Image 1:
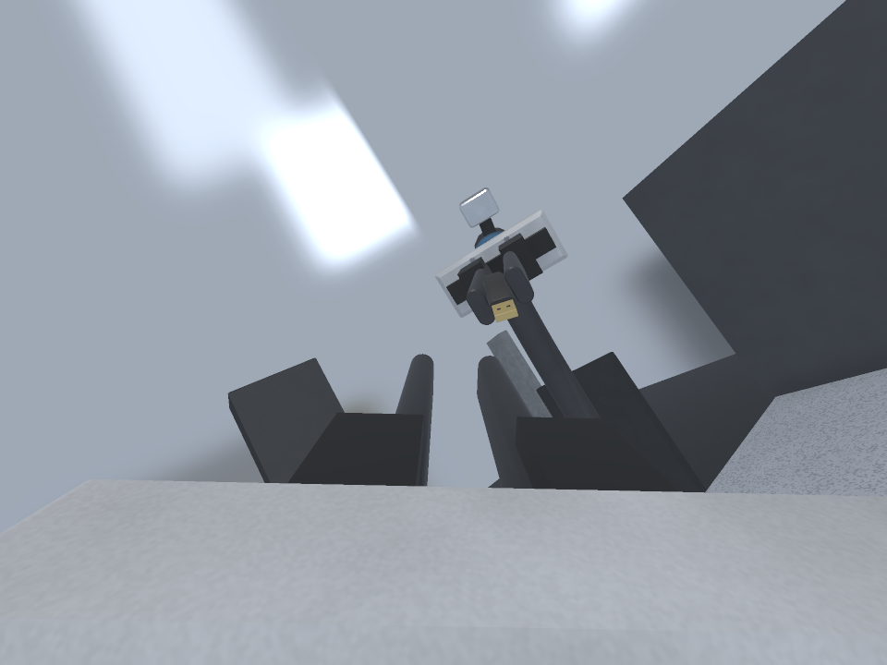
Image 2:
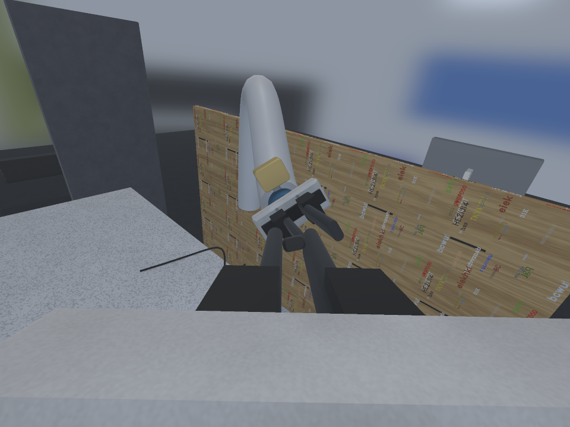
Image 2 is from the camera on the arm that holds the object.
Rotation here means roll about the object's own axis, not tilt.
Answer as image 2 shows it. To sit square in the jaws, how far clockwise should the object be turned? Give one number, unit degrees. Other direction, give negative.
14

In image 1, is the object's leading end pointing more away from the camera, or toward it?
toward
